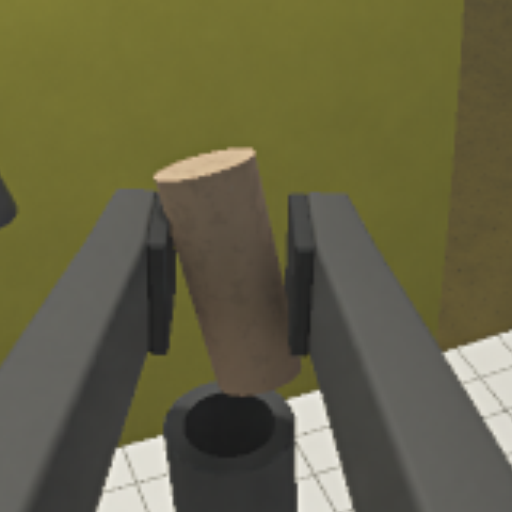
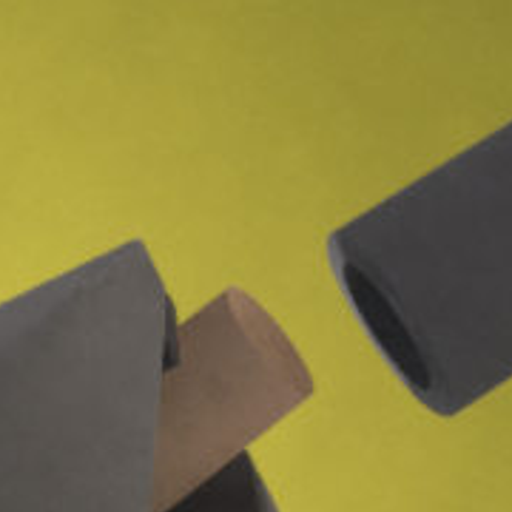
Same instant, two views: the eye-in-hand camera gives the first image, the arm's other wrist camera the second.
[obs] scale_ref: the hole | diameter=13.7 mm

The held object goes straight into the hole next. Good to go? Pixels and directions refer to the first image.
Not yet. Tilt the held object's rear end 10.8° right and 18.6° toward the camera, pivoting on its tip. Shift the held object 5 mm left. Then slide it straight in.
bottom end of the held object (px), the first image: (259, 375)
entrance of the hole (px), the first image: (229, 423)
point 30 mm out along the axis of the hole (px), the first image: (217, 259)
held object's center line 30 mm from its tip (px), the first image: (206, 172)
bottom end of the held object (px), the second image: (270, 339)
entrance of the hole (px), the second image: (384, 326)
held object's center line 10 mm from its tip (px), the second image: (187, 404)
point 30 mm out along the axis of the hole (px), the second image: (103, 505)
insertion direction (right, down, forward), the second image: [0.85, -0.51, 0.12]
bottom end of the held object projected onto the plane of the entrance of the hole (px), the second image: (361, 282)
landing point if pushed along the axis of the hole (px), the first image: (261, 423)
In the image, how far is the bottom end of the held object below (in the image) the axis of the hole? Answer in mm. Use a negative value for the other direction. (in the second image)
-4
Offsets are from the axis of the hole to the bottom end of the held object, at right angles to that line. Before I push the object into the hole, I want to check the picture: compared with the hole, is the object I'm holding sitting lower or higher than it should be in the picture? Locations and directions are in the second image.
higher
